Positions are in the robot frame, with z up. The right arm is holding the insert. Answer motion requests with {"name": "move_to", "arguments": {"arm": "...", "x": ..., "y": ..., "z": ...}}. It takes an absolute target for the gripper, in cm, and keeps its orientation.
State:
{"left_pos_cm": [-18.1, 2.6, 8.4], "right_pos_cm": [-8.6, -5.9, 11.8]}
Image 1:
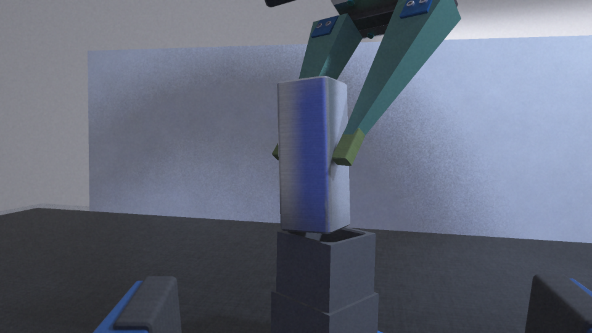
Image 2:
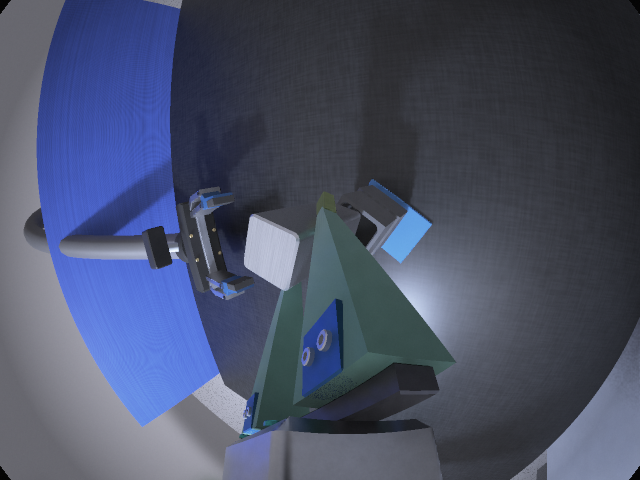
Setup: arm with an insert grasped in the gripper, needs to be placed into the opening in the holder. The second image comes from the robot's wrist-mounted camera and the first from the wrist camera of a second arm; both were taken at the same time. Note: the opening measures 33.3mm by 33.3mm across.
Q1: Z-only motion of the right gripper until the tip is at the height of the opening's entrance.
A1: {"name": "move_to", "arguments": {"arm": "right", "x": -8.6, "y": -5.9, "z": 11.4}}
